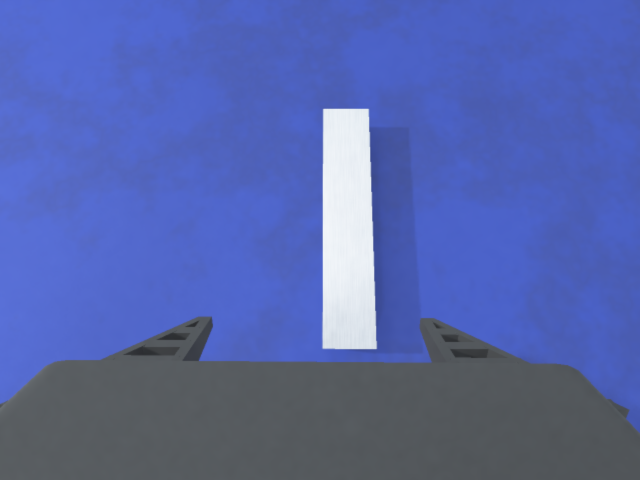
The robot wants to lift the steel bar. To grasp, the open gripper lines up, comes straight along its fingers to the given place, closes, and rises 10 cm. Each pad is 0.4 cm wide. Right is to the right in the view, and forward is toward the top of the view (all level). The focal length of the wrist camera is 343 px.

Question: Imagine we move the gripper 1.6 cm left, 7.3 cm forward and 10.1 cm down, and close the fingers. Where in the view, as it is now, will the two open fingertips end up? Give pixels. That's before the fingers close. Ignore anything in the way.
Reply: [241, 216] and [349, 217]

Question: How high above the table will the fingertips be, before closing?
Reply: 0.7 cm

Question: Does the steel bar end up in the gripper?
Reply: No.

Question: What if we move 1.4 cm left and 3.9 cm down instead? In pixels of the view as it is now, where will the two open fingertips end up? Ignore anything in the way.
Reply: [207, 322] and [366, 323]

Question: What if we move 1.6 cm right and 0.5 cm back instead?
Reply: [255, 336] and [465, 337]

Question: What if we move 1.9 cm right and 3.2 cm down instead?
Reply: [275, 322] and [441, 323]

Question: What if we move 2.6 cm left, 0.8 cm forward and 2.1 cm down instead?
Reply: [169, 303] and [345, 304]

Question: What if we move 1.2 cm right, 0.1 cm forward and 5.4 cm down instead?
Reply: [266, 320] and [413, 321]

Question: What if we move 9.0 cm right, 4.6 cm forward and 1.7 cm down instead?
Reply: [433, 215] and [604, 216]

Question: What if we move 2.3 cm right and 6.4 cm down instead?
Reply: [290, 322] and [429, 323]

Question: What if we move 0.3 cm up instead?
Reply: [210, 321] and [421, 322]
